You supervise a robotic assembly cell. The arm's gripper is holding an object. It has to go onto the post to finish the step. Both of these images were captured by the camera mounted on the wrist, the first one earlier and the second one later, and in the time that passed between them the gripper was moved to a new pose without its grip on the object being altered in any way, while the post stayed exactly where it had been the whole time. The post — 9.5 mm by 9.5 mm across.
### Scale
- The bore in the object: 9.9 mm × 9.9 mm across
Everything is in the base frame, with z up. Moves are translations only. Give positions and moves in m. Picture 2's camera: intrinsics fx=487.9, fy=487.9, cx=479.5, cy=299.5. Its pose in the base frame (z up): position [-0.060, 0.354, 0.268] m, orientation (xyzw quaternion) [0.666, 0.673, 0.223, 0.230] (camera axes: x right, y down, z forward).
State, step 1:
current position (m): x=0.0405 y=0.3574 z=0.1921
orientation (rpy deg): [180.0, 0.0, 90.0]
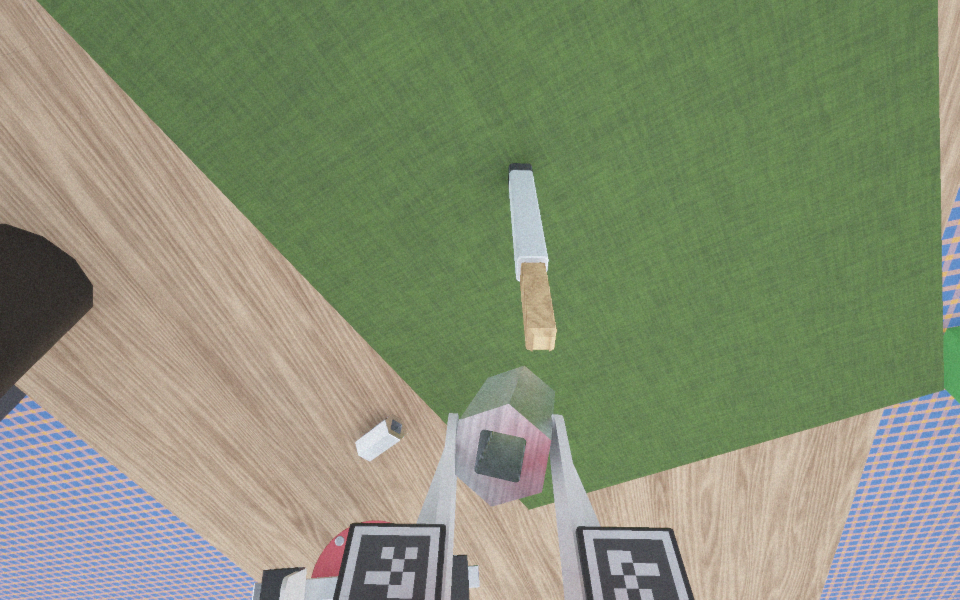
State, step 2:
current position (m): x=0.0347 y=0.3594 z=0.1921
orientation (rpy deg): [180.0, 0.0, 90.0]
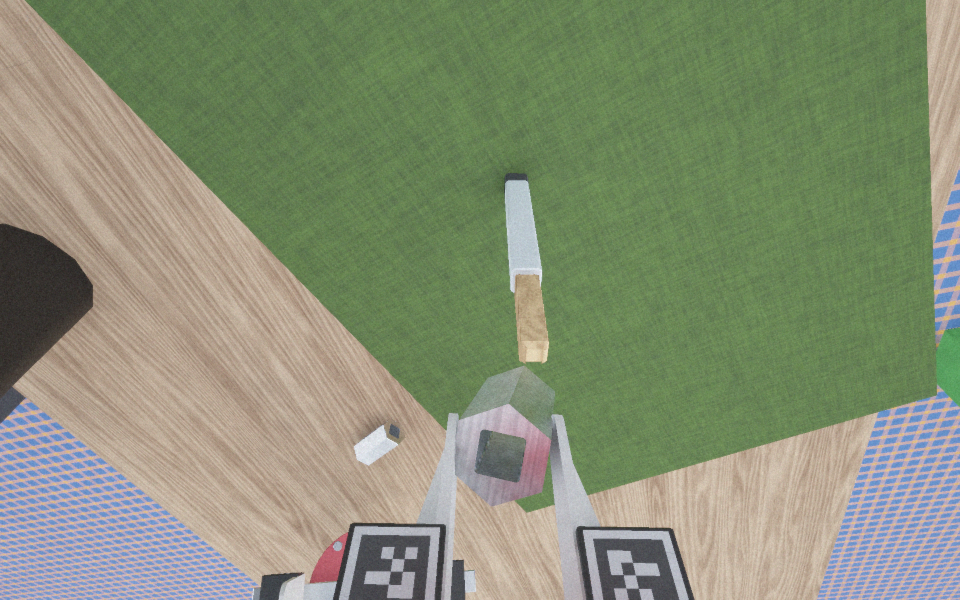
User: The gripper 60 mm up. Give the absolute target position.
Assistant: x=0.0347 y=0.3594 z=0.2521
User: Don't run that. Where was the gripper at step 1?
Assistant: x=0.0405 y=0.3574 z=0.1921
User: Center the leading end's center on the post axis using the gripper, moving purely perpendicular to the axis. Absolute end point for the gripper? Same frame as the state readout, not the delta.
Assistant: x=0.0382 y=0.3662 z=0.1921
